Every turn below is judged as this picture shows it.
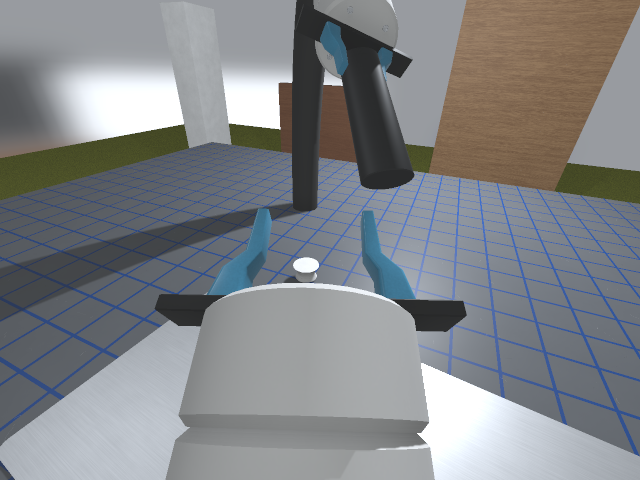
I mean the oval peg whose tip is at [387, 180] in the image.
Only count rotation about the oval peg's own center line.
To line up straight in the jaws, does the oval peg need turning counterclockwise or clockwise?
Clockwise
